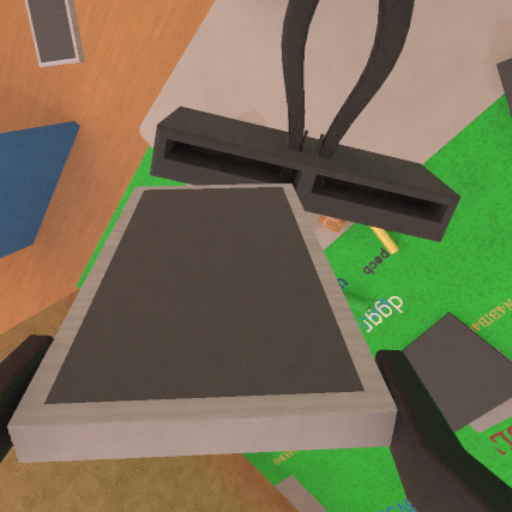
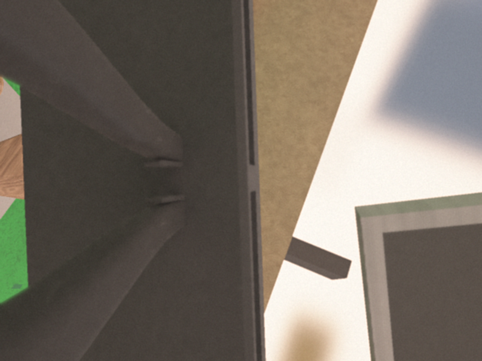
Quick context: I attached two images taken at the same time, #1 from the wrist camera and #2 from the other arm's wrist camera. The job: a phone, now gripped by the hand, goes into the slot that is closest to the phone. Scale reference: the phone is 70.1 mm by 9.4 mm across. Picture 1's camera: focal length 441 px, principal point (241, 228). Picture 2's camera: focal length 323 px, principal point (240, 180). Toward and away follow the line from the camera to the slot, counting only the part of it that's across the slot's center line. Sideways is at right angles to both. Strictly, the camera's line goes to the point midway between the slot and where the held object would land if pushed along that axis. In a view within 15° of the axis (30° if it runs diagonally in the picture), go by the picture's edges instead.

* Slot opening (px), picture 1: (232, 164)
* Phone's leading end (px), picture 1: (214, 194)
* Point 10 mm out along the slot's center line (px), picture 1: (231, 169)
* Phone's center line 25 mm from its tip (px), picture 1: (213, 215)
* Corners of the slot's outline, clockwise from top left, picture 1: (166, 138), (302, 170), (296, 189), (163, 158)
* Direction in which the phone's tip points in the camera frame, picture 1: [-0.05, -0.41, 0.91]
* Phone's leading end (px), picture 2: (368, 323)
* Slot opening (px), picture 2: (257, 312)
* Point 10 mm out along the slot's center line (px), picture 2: (292, 313)
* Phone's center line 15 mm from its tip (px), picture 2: (423, 321)
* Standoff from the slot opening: 0.0319 m
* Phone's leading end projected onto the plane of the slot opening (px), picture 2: (261, 318)
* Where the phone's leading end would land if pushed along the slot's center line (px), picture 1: (220, 174)

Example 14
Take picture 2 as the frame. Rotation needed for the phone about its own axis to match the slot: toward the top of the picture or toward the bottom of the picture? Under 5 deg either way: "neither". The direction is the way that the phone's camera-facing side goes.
Up

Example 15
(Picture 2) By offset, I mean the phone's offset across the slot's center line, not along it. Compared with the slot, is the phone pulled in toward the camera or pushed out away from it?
Pushed out

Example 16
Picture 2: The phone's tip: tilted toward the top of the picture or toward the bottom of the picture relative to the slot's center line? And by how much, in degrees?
5 deg down

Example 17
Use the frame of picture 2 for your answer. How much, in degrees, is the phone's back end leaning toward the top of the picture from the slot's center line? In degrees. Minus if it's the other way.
5

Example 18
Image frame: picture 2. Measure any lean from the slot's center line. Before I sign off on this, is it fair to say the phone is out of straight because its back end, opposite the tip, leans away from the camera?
No

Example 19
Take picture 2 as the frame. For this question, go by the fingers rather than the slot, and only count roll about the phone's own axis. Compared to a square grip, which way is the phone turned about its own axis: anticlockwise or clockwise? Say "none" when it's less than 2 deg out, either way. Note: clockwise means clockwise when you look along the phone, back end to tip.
none

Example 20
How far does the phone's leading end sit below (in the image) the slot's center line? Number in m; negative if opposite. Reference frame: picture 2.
0.0018

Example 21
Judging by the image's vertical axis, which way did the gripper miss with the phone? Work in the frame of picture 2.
Down

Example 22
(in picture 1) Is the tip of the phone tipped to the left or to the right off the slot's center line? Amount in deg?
6 deg left

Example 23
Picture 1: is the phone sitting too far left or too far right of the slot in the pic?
too far left

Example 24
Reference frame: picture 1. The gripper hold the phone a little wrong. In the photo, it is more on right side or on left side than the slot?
Left side

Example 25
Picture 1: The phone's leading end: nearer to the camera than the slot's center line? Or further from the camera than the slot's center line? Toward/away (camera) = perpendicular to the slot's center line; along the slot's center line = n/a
Further

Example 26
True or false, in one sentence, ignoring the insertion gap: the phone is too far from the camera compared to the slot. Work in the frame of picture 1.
True, it is too far from the camera.
